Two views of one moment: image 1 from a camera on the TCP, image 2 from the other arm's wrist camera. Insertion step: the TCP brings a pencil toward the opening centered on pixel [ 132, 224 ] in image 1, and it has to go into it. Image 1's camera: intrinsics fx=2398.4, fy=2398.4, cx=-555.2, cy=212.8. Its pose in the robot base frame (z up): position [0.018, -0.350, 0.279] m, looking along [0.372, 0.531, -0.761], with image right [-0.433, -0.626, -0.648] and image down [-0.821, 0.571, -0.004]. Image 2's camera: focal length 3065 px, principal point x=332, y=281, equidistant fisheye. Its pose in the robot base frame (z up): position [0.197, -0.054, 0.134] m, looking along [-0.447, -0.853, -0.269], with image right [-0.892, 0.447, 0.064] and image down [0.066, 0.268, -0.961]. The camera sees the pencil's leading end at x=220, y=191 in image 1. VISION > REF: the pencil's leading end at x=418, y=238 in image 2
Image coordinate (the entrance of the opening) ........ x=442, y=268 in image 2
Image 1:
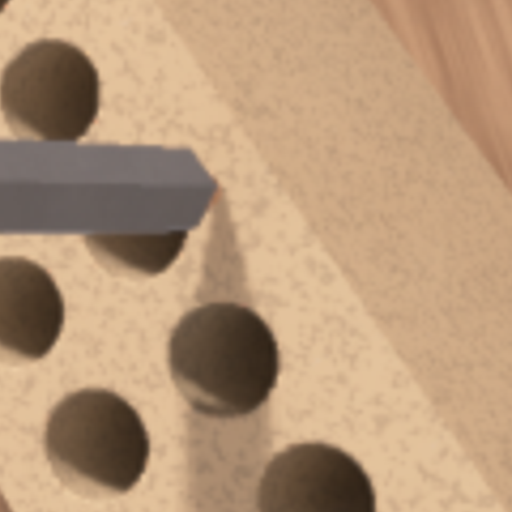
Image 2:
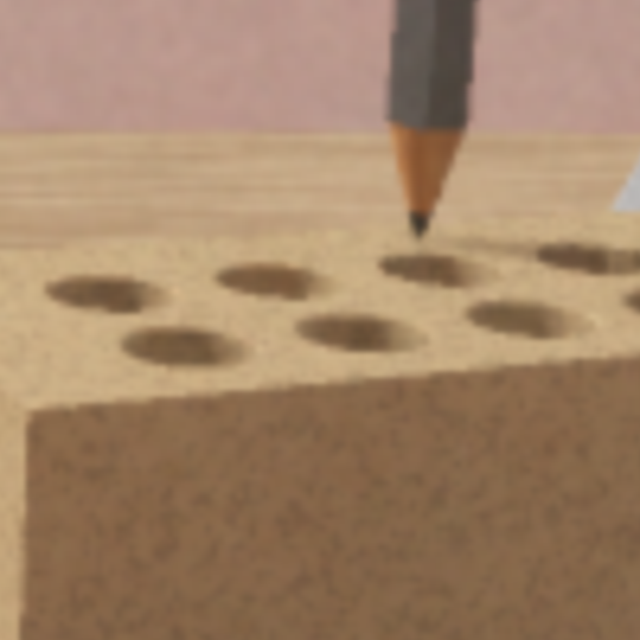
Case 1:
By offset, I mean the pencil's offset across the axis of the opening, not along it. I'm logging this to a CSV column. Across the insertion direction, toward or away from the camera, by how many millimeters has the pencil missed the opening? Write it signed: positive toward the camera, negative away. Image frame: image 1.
8.4
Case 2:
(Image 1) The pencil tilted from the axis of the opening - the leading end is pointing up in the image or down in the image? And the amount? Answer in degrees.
0°
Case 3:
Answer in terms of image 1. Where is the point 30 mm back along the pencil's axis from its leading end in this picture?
x=73, y=188
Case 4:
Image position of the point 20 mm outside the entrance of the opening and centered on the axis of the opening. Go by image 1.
x=34, y=224
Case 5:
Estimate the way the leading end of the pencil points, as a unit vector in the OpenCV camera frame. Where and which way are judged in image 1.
[0.64, 0.00, 0.76]
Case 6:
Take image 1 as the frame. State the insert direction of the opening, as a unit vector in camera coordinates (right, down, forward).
[0.65, 0.00, 0.76]
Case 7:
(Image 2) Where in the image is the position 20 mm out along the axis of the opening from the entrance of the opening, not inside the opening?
x=460, y=36
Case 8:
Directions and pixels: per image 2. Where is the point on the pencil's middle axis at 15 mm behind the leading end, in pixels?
x=431, y=70
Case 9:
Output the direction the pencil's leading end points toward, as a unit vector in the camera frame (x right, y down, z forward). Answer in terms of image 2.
[-0.07, 0.96, 0.26]
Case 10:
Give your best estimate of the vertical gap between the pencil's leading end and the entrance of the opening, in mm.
0.2 mm
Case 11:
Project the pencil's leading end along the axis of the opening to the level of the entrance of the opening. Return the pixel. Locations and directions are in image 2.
x=418, y=240
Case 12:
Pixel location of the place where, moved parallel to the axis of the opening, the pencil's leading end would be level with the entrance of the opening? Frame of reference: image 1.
x=220, y=191
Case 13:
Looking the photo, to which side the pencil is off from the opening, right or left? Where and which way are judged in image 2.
Left
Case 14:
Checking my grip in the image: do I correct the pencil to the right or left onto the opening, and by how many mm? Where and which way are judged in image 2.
Right, 2.3 mm
